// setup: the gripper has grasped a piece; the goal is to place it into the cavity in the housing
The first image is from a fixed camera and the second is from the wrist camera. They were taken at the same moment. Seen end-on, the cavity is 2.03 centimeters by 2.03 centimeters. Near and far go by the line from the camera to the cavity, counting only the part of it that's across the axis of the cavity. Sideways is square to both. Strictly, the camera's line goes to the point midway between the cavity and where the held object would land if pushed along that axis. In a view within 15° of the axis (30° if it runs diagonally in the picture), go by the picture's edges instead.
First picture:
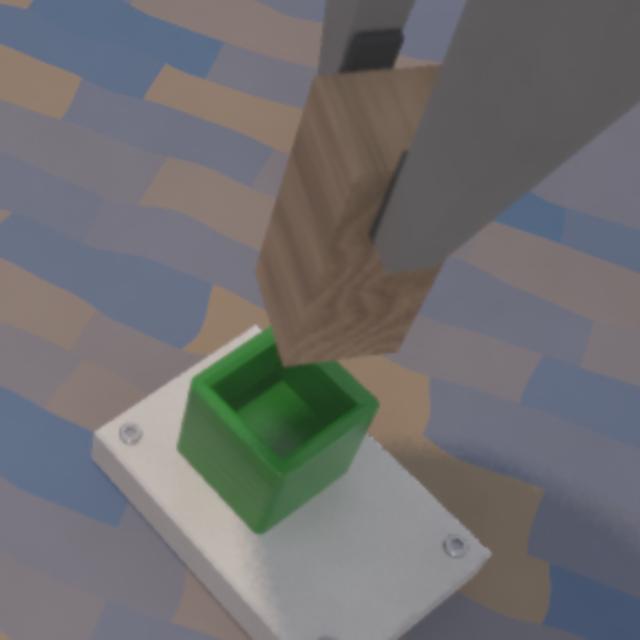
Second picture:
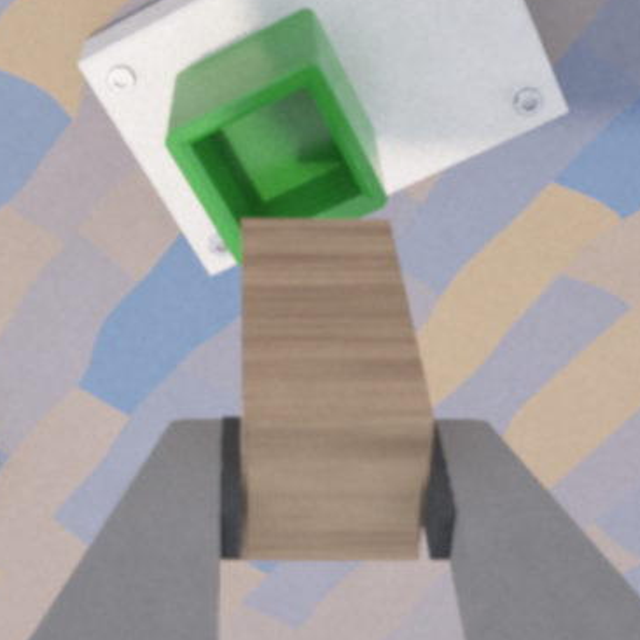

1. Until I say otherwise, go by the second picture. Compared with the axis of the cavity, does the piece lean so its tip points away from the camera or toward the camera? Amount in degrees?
1° away
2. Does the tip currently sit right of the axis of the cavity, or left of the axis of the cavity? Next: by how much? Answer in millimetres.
4 mm right
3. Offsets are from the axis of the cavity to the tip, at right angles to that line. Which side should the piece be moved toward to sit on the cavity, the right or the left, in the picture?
left
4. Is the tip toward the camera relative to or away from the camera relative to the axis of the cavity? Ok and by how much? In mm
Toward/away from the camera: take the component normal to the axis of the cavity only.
1 mm away
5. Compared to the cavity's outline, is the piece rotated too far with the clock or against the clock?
with
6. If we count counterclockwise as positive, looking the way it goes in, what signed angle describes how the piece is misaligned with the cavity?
-28°
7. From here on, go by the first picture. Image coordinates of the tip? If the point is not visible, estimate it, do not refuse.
(323, 313)
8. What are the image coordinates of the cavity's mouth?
(285, 392)
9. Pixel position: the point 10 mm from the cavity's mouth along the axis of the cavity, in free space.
(295, 363)
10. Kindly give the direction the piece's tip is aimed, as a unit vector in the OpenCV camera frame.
[-0.03, 0.50, 0.86]
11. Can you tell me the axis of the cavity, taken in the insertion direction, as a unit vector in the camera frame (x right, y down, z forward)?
[-0.01, 0.51, 0.86]
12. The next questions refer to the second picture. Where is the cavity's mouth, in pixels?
(277, 172)
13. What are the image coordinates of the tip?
(312, 281)
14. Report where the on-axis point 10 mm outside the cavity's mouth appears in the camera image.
(278, 201)
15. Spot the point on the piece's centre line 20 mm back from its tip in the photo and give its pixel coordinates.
(320, 362)
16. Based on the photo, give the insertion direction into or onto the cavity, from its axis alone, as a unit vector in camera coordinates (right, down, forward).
[0.01, -0.57, 0.82]
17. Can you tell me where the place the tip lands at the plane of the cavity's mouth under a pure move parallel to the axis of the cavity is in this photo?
(305, 177)
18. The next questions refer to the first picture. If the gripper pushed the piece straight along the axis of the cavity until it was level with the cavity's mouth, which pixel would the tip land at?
(287, 412)
